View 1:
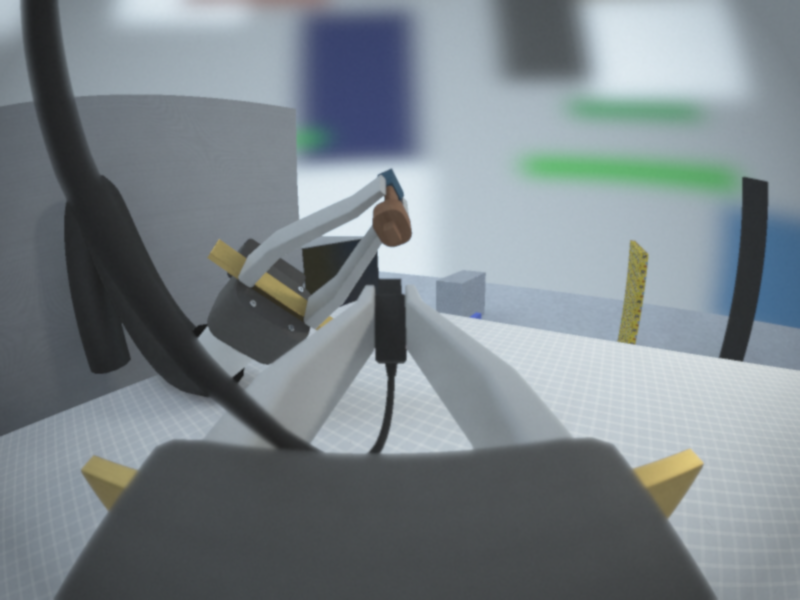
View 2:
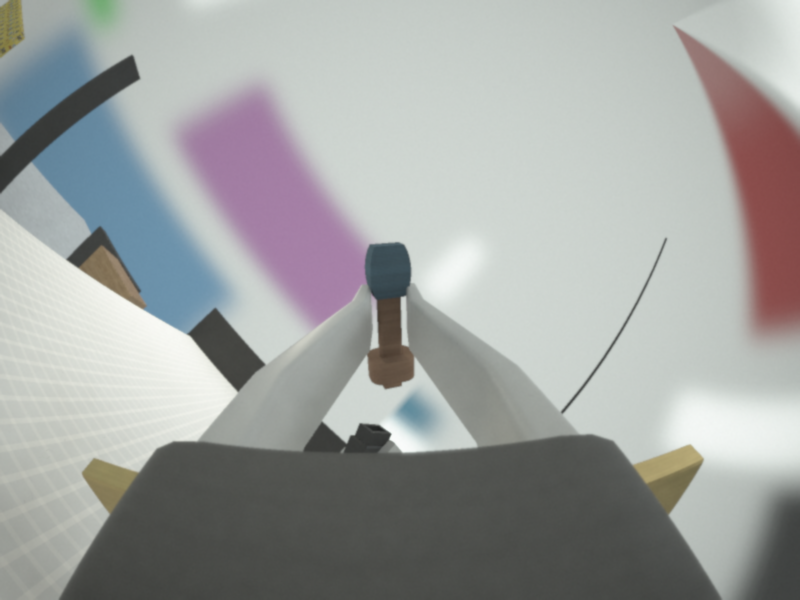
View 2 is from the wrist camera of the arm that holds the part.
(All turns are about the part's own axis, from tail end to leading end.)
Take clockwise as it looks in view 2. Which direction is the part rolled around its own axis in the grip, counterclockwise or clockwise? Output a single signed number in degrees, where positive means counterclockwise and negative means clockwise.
17
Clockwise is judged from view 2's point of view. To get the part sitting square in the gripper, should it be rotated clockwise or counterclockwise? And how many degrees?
17° clockwise
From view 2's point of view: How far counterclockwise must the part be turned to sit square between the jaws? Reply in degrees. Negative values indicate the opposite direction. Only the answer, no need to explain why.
-17
